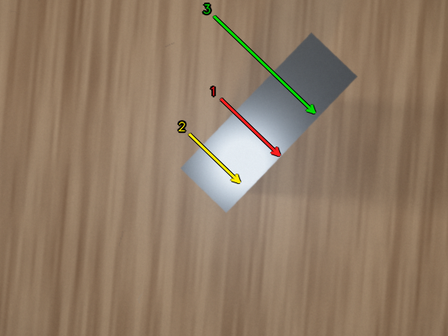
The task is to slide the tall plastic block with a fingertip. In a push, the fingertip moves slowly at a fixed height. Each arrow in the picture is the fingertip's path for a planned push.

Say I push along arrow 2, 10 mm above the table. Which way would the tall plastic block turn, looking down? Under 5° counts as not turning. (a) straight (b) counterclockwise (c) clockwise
b
